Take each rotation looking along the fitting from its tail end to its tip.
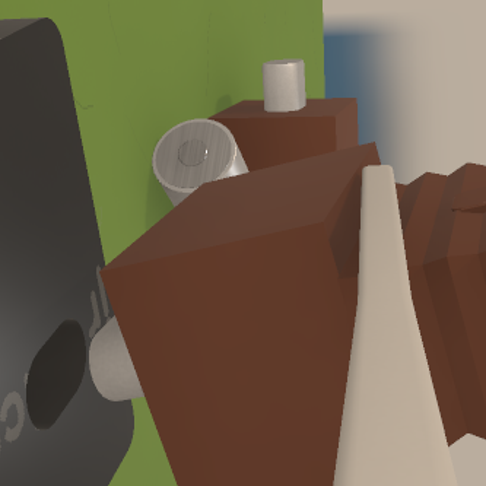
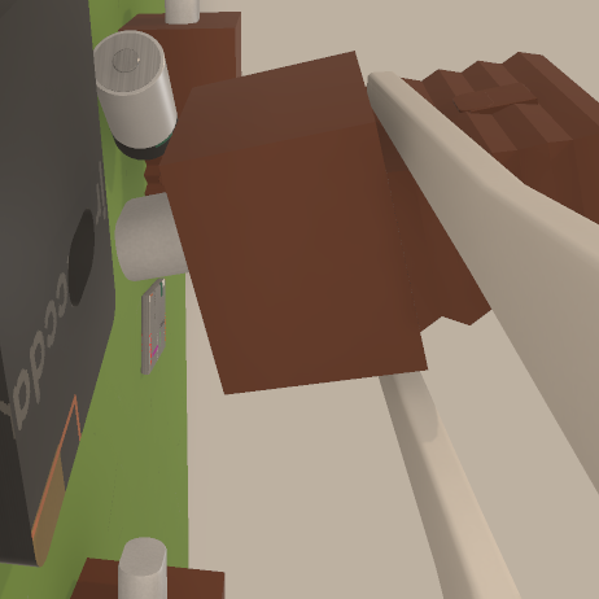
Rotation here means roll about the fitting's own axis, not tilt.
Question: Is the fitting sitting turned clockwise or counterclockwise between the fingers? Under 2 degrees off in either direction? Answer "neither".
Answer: Clockwise
